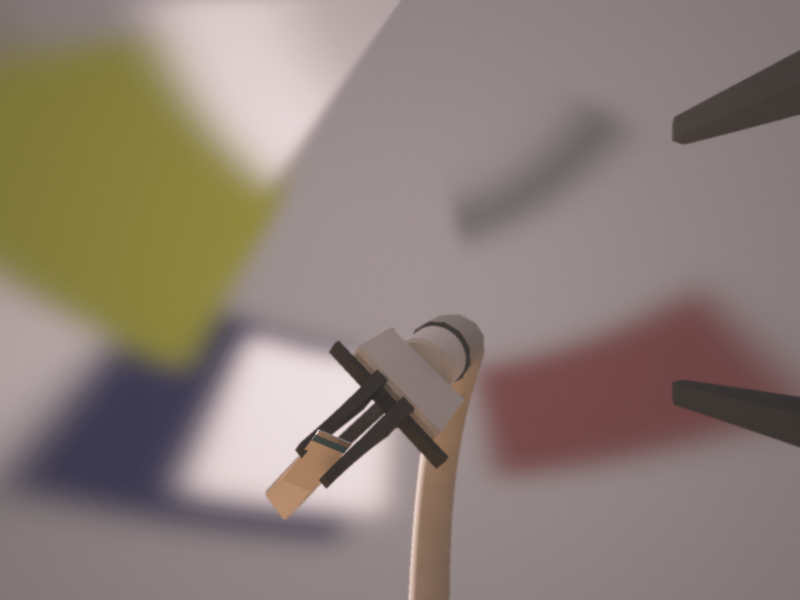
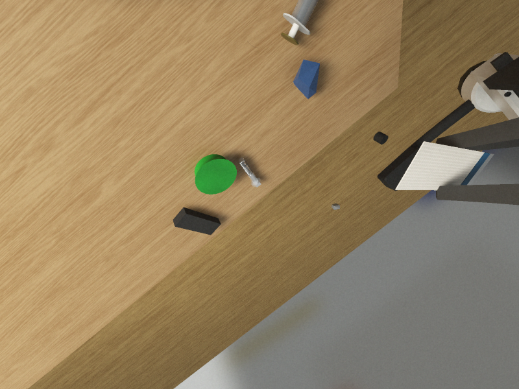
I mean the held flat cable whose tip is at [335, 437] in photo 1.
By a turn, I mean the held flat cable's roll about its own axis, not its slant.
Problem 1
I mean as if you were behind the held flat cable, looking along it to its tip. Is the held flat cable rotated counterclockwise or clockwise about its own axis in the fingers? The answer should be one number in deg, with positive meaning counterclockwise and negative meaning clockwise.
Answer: -31
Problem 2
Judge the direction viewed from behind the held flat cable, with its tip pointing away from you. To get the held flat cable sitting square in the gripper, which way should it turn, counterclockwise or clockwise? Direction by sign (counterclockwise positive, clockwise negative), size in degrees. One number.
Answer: 31
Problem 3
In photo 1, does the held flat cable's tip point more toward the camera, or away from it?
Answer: Toward
